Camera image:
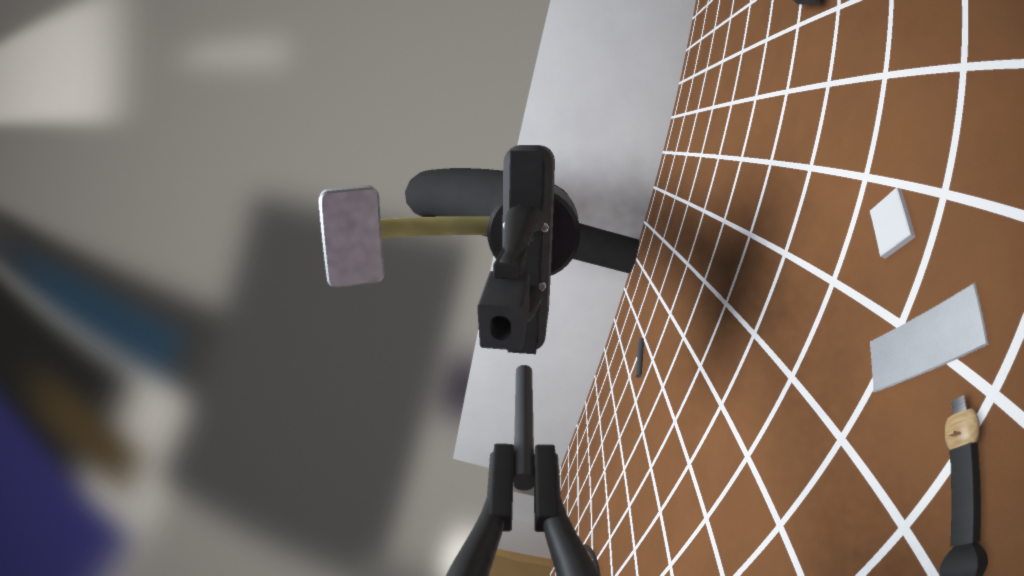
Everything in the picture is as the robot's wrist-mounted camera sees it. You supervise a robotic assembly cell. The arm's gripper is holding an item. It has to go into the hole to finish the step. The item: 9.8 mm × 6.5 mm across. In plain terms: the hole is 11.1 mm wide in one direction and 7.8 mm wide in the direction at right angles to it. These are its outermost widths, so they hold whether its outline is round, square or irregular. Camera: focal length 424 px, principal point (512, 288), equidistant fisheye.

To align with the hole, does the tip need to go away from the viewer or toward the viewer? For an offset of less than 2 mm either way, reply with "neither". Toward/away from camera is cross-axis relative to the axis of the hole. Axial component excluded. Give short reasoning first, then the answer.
Tip at (524, 374), hole at (500, 328)
Gap along the axis ≈ 0.5 mm
Pushed straight in, it lands at (524, 373)
Its miss has a component of 39.5 px away from the viewer
Scale that way ≈ 2.02 px/mm
Offset = 39.5 / 2.02 = 19.6 mm
So: Toward
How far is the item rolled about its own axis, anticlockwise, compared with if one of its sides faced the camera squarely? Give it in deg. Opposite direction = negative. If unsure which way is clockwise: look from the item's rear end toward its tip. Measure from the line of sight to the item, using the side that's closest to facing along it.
1
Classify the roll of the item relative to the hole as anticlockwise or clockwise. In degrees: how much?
2° anticlockwise
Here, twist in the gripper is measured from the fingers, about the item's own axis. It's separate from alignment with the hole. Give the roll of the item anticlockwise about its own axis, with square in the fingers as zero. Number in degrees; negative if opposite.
3
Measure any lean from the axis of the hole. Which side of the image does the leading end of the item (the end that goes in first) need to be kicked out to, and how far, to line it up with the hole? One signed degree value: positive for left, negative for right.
-6°
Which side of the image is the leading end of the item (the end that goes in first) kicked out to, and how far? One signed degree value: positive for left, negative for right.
6°
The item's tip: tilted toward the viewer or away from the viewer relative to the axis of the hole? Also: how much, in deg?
1° away
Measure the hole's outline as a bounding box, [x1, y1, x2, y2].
[489, 315, 511, 340]
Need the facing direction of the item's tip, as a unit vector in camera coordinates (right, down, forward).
[0.02, -0.50, 0.86]
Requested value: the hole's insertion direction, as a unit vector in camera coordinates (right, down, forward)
[0.13, -0.51, 0.85]
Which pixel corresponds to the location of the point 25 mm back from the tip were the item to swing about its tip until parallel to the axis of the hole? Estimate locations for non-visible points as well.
(516, 421)
